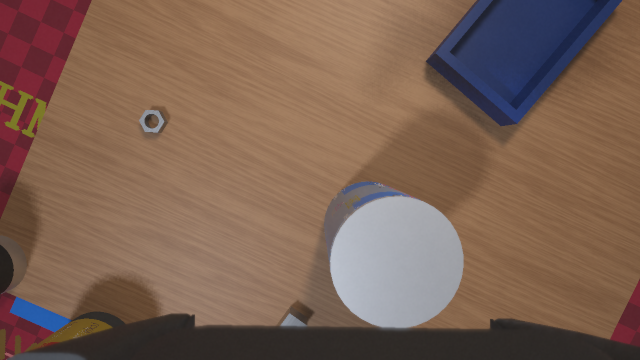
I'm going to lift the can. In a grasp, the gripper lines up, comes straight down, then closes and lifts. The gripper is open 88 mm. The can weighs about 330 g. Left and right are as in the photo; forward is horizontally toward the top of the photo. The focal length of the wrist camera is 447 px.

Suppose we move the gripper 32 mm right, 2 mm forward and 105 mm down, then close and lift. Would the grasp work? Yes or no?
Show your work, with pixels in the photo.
Open fingertips: (308, 243) and (472, 246)
Their height above the table: 104 mm
Way in: clear.
The fingers overlap it by 18 mm from their tips.
Width at the pads: 65 mm
Once gripped, the pads press on it about 5° from head-on.
Weight: about 330 g
Center of mass: (378, 239), 5 mm horizontally from the middle of where it's gripped
The pads can hold that.
Answer: Yes
